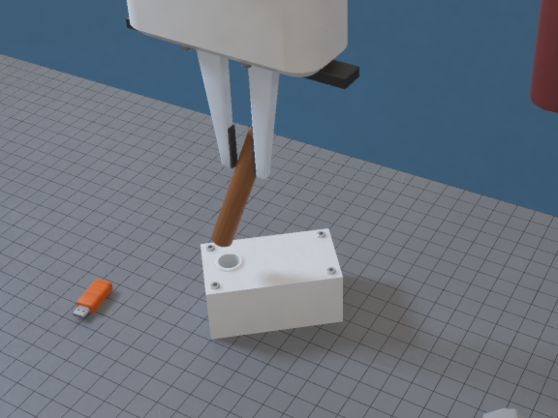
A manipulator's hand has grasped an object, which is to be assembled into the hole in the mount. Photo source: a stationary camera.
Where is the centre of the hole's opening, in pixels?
[228, 260]

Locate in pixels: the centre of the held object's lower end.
[221, 241]

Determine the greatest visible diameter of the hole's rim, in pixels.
22

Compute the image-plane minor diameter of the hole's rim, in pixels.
14

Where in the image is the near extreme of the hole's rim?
[229, 268]

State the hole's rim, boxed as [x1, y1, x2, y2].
[218, 253, 239, 268]

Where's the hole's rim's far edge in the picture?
[228, 253]

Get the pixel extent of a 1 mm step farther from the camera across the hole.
1.2

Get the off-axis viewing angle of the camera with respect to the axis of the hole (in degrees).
49

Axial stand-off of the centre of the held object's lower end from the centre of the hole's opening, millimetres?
18.1 mm

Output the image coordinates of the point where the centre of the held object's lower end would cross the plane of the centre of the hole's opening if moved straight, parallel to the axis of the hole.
[223, 266]

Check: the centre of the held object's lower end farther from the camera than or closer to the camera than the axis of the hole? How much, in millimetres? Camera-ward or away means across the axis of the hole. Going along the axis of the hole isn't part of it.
4.4 mm closer

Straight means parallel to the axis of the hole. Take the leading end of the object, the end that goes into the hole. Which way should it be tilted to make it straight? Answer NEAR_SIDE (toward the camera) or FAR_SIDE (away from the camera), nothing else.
FAR_SIDE

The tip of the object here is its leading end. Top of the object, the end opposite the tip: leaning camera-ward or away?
Away

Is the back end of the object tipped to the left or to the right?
right

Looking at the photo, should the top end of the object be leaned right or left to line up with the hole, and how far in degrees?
Left, 20°
